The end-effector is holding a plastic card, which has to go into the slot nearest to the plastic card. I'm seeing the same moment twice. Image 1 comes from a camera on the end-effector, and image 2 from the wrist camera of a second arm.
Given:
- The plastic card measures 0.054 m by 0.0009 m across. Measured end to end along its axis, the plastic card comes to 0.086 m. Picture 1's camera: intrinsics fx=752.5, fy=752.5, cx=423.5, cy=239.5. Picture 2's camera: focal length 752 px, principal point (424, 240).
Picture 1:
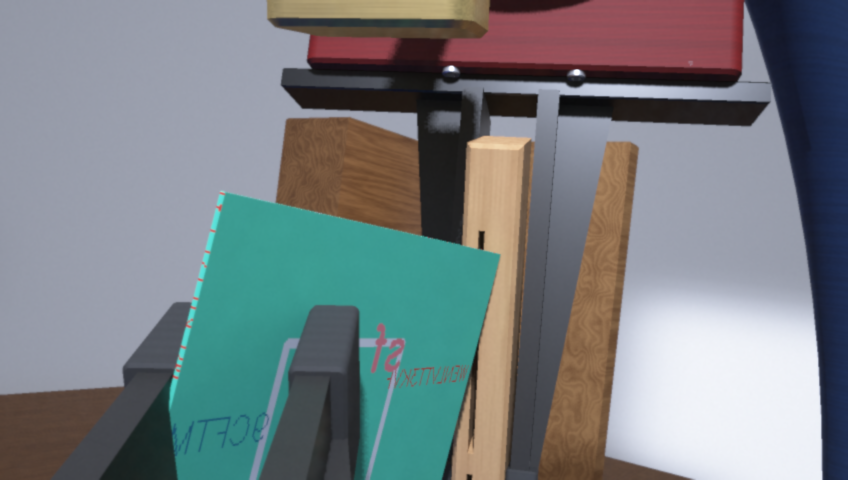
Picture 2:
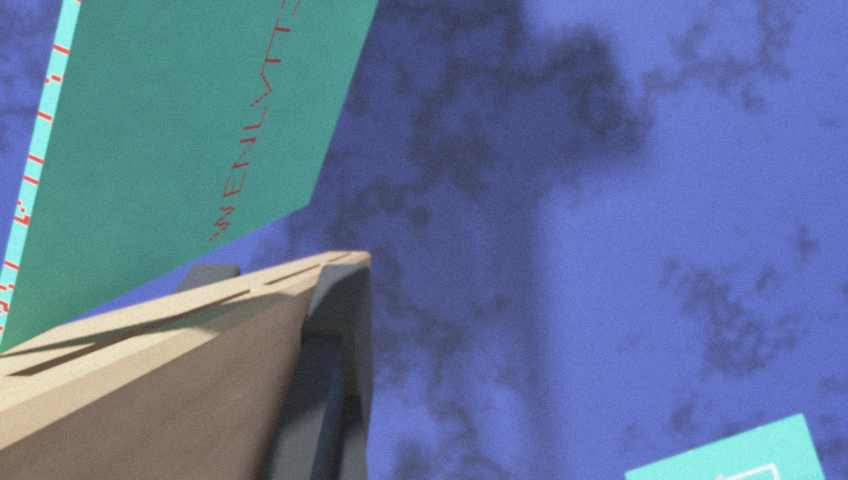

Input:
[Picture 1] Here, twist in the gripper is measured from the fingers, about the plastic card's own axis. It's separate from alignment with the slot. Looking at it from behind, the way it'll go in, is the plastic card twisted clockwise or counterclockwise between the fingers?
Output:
clockwise
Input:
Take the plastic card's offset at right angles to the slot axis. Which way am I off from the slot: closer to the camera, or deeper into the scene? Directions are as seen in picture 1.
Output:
Deeper into the scene.
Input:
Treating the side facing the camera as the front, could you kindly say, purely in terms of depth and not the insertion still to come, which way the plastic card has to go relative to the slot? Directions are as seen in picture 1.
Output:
Toward the front
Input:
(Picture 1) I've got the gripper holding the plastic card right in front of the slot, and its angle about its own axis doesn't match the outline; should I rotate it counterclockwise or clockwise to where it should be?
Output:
Rotate it 8.6° counterclockwise.
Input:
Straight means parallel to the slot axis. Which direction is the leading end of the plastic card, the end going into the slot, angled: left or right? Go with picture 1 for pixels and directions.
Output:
right
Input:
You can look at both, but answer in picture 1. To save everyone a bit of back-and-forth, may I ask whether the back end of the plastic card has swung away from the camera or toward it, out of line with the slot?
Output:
Toward
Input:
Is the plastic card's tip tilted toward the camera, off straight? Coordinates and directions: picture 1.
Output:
No.
